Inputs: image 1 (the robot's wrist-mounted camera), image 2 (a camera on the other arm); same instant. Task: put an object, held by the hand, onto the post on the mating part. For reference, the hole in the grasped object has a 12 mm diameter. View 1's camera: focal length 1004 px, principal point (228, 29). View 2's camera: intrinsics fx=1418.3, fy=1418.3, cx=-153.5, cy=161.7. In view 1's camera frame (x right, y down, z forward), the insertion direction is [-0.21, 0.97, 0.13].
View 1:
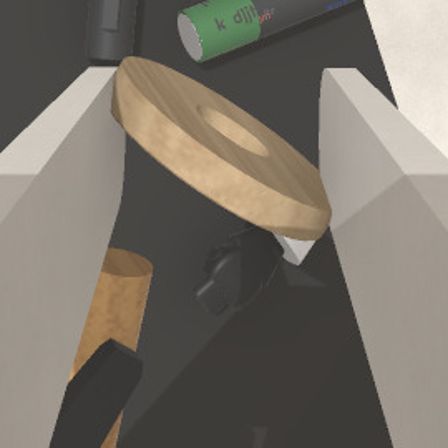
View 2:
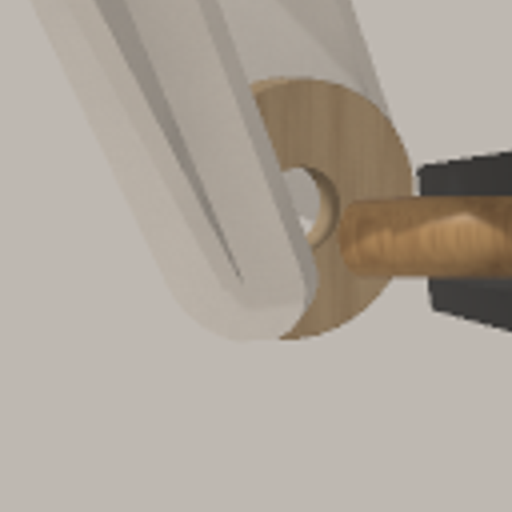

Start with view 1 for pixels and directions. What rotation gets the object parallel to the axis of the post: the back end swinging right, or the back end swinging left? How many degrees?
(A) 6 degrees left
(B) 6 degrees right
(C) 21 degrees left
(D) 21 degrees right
C

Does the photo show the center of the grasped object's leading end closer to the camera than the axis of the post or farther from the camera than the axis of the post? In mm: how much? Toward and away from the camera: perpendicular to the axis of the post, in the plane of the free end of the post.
0.7 mm farther
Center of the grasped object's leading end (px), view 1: (212, 160)
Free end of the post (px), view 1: (118, 262)
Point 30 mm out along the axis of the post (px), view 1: (161, 53)
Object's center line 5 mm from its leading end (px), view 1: (232, 130)
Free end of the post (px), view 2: (364, 238)
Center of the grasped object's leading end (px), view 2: (300, 210)
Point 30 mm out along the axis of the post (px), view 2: (183, 243)
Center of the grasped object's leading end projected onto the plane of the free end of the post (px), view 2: (408, 204)
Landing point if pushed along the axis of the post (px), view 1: (188, 274)

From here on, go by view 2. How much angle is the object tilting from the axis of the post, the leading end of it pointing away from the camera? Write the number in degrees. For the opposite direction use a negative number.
-19

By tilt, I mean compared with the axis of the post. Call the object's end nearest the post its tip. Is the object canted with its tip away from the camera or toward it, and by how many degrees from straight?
Tip toward the camera, 19°
